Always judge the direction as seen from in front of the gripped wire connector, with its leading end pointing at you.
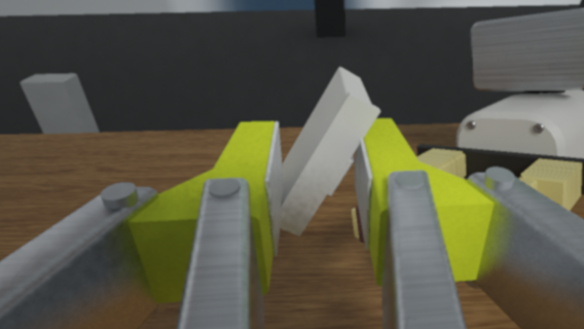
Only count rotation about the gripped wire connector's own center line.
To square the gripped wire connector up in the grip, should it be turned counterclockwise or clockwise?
clockwise

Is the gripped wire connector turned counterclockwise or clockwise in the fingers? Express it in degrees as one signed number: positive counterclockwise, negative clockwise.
31
